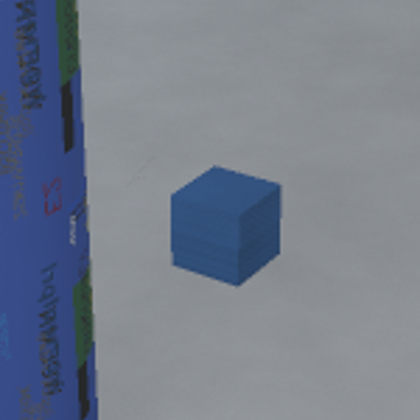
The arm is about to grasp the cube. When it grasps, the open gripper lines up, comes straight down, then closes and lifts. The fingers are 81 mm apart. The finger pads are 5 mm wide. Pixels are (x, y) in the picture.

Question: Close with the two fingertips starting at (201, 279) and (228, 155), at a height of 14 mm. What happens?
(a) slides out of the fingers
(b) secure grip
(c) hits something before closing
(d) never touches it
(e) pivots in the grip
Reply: b
